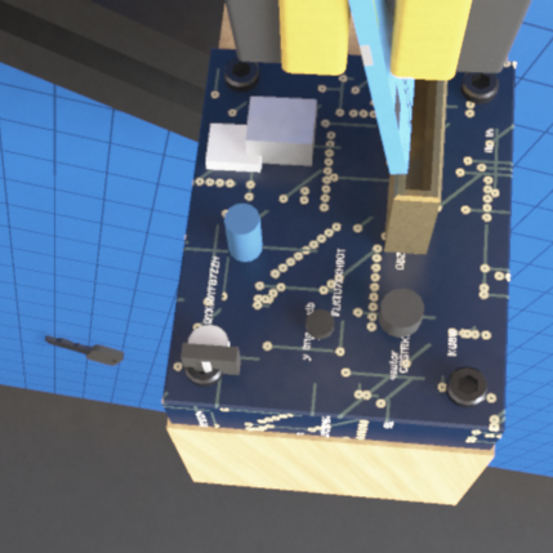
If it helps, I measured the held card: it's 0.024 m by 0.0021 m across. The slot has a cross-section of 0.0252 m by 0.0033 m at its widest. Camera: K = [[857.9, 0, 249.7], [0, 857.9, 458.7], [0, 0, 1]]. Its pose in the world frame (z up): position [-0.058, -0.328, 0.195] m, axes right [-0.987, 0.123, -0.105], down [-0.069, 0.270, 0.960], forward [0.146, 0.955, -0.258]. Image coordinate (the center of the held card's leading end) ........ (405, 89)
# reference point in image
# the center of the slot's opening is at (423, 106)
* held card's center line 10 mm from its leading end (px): (395, 37)
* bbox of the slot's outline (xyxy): [405, 26, 440, 191]
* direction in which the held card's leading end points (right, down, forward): [0.28, 0.22, 0.93]
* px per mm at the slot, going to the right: 7.6
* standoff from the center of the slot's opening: 0.0029 m
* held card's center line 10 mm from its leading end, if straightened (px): (415, 32)
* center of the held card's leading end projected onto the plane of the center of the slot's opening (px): (402, 104)
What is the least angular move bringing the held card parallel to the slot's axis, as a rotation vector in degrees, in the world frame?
[3, 0, -13]
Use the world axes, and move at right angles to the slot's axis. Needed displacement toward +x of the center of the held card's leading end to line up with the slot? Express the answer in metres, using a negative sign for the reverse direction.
-0.0027
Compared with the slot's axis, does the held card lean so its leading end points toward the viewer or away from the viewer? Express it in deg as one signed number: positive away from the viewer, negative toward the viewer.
+4.7
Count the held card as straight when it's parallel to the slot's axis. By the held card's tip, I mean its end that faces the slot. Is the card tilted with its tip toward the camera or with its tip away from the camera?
It's tilted 4.7° with its tip away from the camera.
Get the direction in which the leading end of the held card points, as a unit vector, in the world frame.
[-0.16, 0.99, -0.06]
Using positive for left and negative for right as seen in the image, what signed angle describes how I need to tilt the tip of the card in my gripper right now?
12.2°
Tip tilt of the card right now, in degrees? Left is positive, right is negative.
-12.2°
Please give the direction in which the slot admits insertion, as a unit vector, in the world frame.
[0.06, 1.00, 0.00]
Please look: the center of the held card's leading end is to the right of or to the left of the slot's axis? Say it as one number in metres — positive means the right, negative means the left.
-0.0027
